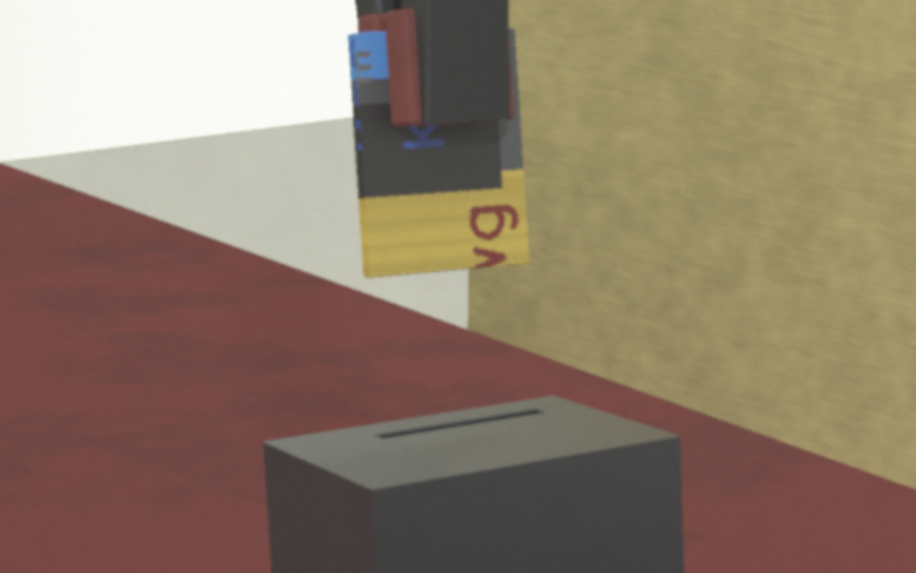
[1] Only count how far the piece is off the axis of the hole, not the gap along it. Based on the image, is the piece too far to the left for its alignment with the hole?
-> Yes
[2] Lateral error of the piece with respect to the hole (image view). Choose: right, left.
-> Left
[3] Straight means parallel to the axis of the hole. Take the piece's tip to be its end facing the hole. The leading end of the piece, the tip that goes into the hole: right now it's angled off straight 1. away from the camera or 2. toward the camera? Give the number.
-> 2
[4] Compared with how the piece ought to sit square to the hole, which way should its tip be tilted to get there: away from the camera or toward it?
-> Away from the camera
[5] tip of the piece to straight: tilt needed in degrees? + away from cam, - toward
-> +6°
